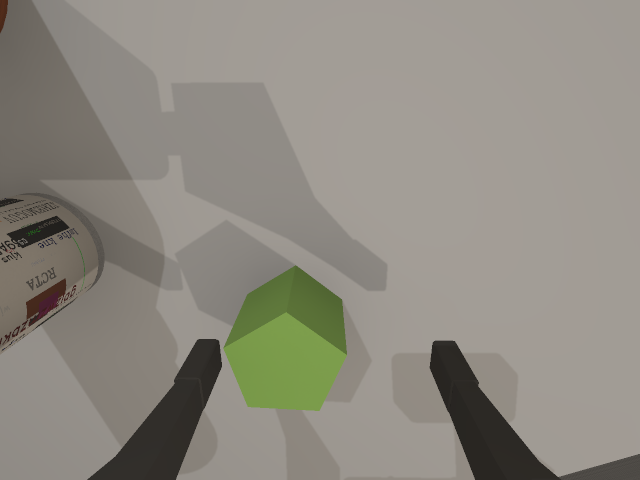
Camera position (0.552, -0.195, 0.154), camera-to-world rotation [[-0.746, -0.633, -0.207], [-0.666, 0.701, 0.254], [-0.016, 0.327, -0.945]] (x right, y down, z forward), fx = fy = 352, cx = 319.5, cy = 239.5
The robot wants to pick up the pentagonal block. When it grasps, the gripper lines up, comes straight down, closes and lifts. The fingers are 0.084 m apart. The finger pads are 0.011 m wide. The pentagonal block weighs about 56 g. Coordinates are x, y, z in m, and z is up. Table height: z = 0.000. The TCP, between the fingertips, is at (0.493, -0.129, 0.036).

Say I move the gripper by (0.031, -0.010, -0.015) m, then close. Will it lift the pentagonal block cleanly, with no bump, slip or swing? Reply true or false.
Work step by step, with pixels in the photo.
Open fingertips: (185, 275) and (387, 275)
Their height above the table: 0.021 m
Way in: clear.
The fingers overlap it by 0.022 m from their tips.
They meet a corner or a slope.
That's too steep for friction to hold.
Answer: false

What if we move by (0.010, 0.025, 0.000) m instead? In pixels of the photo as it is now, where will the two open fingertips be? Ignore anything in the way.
(167, 377) and (369, 379)

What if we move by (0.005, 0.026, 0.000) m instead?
(174, 383) and (375, 385)

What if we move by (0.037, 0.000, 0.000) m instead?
(142, 297) and (363, 298)

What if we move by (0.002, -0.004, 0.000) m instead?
(222, 343) and (434, 345)

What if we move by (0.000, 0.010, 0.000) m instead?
(205, 368) and (410, 370)

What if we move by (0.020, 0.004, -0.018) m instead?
(190, 307) and (381, 308)
